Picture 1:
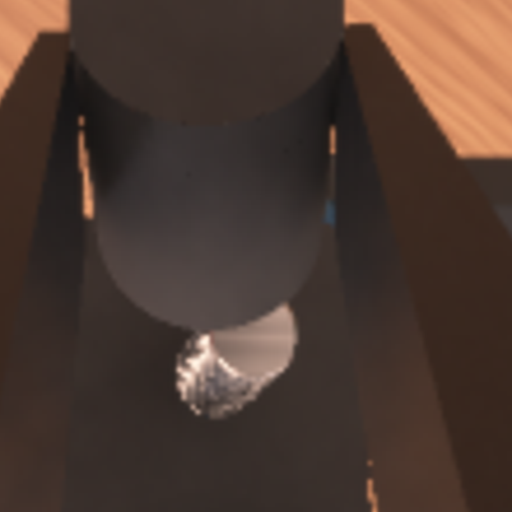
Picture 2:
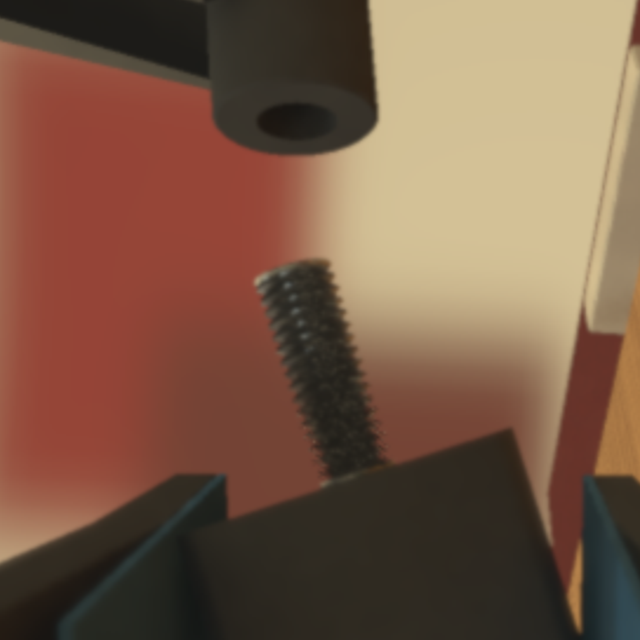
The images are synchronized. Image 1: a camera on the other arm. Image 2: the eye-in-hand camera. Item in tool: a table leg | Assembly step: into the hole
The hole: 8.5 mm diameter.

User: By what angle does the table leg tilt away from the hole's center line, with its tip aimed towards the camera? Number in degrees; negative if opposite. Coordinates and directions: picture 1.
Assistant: +12
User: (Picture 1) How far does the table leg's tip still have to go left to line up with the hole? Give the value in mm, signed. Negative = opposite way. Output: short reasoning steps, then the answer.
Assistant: Tip at (253, 331), hole at (209, 220)
Gap along the axis ≈ 17.9 mm
Pushed straight in, it lands at (256, 231)
Its miss has a component of 46.9 px right
Scale that way ≈ 13.11 px/mm
Offset = 46.9 / 13.11 = 3.6 mm
=> +3.6
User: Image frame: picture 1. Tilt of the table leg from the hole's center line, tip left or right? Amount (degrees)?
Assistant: 9° right
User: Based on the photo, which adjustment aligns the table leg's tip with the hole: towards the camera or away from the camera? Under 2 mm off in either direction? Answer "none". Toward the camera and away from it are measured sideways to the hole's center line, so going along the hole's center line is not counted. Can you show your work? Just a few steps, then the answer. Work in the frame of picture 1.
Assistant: Picture 1: tip at (253, 331), hole at (209, 220)
Picture 2: tip at (292, 270), hole at (297, 122)
Let g be the gap along the axis, d the offset away from picture 1's camera, and s the offset to the right in picture 1
s ≈ 3.6 mm
In picture 1 it looks 9.0 mm out along the axis: 0.46 g - 0.89 d + 0.03 s = 9.0
In picture 2 it looks 14.3 mm out along the axis: 0.89 g - 0.08 d - 0.45 s = 14.3
Solving: g = 17.8 mm, d = -0.8 mm
=> none
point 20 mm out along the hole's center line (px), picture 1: (211, 330)
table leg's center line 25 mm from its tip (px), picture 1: (209, 380)
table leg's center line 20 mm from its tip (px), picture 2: (353, 462)
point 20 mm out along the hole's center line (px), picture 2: (309, 301)
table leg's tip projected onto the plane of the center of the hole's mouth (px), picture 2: (281, 106)
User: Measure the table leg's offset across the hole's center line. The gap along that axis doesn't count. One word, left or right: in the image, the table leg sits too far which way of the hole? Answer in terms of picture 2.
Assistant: left
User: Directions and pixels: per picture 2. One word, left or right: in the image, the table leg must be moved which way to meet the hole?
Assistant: right
